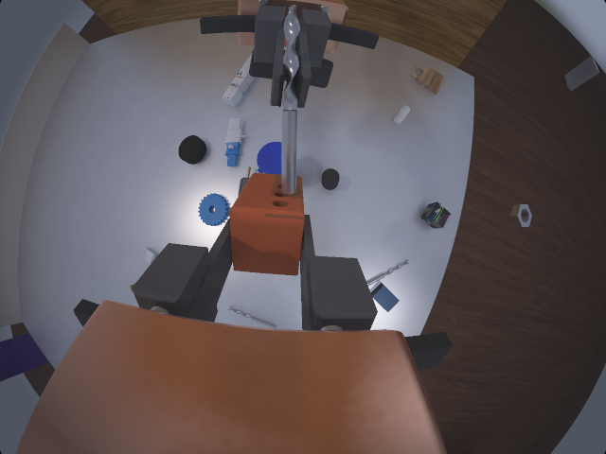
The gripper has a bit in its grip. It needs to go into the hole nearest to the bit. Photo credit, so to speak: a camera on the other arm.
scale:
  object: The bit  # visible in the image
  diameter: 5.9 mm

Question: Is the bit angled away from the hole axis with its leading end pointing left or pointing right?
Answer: right

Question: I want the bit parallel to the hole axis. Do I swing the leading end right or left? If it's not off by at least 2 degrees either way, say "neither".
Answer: left

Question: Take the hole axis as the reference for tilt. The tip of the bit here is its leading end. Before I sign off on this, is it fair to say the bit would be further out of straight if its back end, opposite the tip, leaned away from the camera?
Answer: No

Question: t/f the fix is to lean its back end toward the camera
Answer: false

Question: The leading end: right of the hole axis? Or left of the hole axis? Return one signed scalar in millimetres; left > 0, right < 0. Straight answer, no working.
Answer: -2.9
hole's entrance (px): (281, 194)
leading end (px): (288, 192)
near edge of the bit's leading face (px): (288, 195)
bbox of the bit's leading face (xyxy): [283, 190, 294, 195]
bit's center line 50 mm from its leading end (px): (290, 67)
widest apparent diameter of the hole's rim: 15 px
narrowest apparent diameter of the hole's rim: 5 px
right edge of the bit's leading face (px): (294, 192)
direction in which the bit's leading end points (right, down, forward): [-0.03, 0.86, 0.50]
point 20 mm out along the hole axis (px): (285, 145)
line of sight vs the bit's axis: 68.1 degrees
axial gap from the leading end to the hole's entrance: 0.6 mm
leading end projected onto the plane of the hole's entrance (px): (288, 194)
